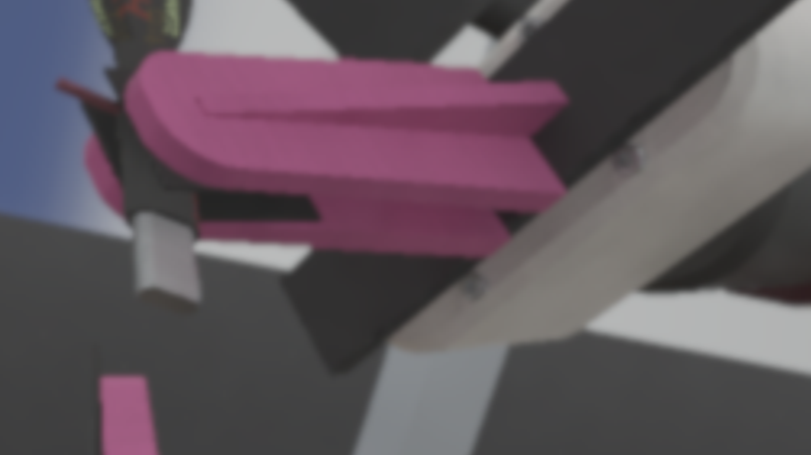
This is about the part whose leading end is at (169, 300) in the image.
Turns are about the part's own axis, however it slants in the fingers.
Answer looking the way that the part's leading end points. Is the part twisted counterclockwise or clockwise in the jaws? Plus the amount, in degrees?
counterclockwise, 1 degree
